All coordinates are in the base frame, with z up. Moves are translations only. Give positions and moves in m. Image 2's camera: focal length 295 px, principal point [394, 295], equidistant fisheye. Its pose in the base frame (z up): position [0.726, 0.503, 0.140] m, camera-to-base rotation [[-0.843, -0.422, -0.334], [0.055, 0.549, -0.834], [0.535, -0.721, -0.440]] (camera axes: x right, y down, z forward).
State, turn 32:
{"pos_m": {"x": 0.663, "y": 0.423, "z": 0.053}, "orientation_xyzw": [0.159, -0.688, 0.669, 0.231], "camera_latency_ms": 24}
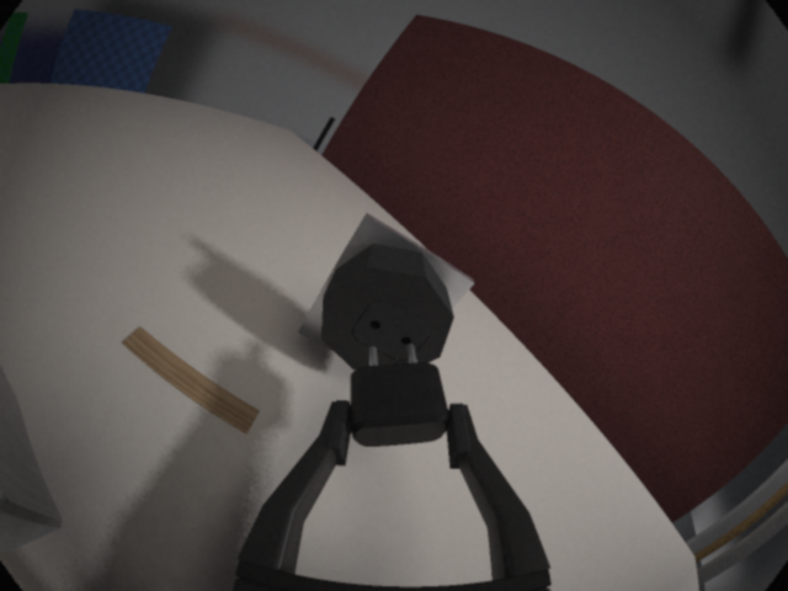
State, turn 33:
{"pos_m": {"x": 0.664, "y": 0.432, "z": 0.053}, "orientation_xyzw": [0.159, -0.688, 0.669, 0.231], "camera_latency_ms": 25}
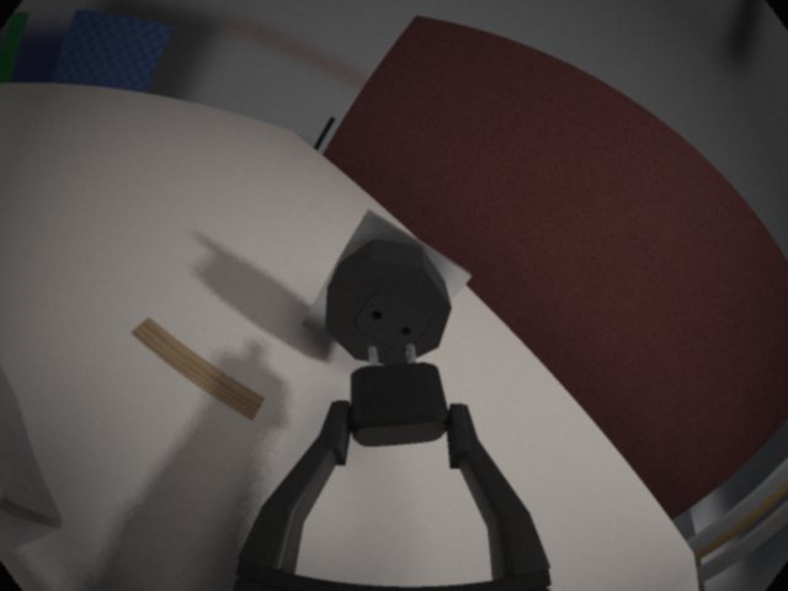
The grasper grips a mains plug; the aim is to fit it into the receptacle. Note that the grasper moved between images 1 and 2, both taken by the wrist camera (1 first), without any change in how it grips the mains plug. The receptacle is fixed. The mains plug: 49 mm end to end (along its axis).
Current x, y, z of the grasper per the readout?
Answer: {"x": 0.664, "y": 0.432, "z": 0.053}

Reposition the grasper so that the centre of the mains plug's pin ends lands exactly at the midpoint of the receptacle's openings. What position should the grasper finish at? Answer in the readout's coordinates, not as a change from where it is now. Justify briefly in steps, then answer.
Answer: Now at {"x": 0.664, "y": 0.432, "z": 0.053}
Move by {"x": 0.000, "y": -0.017, "z": 0.002}
x: 0.664 + 0.000 = 0.664
y: 0.432 - 0.017 = 0.415
z: 0.053 + 0.002 = 0.055
Answer: {"x": 0.664, "y": 0.415, "z": 0.055}

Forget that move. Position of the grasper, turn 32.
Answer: {"x": 0.663, "y": 0.423, "z": 0.053}

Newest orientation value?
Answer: [0.159, -0.688, 0.669, 0.231]
